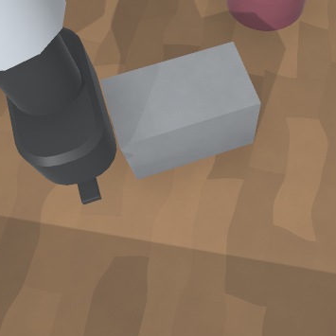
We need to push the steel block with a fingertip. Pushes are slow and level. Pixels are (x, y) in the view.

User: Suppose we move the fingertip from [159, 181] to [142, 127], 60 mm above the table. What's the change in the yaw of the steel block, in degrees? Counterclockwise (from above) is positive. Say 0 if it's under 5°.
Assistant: -17

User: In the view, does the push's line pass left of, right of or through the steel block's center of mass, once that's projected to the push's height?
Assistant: Left of it

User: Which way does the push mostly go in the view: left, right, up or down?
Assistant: up
